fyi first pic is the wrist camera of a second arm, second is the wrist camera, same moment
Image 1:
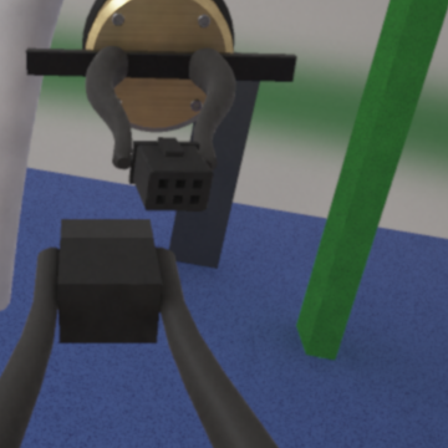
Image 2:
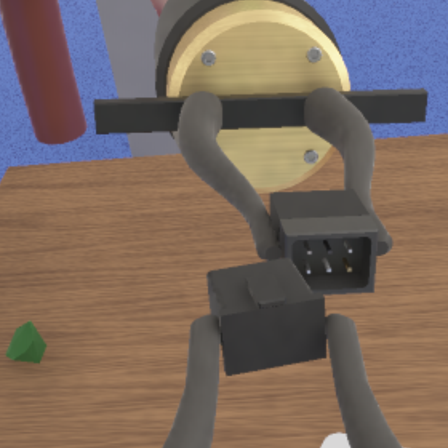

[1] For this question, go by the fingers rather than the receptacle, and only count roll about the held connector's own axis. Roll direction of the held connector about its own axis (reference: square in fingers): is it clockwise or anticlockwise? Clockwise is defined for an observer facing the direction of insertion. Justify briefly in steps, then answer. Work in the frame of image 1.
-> Across its leading end, its midline runs from (147, 191) to (210, 192)
Square in the fingers, that would run from (147, 193) to (210, 189)
So it's rolled about 4° anticlockwise
Answer: Anticlockwise

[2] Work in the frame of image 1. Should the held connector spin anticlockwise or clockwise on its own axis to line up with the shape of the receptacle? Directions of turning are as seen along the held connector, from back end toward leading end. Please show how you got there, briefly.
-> Across its leading end, its midline runs from (147, 191) to (210, 192)
Matched to the receptacle, that would run from (147, 193) to (210, 190)
So it's rolled about 4° anticlockwise
Answer: Clockwise

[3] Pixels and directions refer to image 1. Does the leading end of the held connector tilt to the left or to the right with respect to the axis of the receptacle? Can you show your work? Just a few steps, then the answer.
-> Leading end at (179, 191)
10 mm back along its center line: (169, 173)
If it were straight, that would be at (174, 173)
The difference has a component of 4.7 px to the left
At about 4.01 px/mm, that's 4.7 / 4.01 = 1.2 mm
Its back end leans asin(1.2 / 10) = 7° that way, so its leading end points to the right
Answer: Right

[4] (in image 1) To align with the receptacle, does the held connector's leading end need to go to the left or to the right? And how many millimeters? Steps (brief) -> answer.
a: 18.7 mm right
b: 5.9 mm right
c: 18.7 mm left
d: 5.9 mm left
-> Leading end at (179, 191), receptacle at (104, 246)
Gap along the axis ≈ 17.8 mm
Pushed straight in, it lands at (189, 230)
Its miss has a component of 86.3 px to the right
Scale that way ≈ 4.62 px/mm
Offset = 86.3 / 4.62 = 18.7 mm
Answer: c

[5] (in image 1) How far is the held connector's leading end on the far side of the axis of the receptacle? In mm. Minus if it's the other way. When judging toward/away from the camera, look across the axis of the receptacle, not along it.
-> -0.5
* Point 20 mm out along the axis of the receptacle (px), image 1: (102, 202)
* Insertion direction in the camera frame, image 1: [0.00, 0.54, -0.84]
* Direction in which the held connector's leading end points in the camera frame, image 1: [0.12, 0.54, -0.83]
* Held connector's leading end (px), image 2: (251, 290)
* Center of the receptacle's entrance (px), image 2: (331, 264)
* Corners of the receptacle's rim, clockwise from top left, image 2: (292, 240), (372, 236), (368, 287), (290, 291)
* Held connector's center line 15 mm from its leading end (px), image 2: (271, 330)
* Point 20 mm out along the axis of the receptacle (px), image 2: (352, 311)
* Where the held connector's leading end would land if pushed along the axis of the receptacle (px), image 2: (241, 250)

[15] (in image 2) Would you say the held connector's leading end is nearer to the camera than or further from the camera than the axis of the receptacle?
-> Nearer
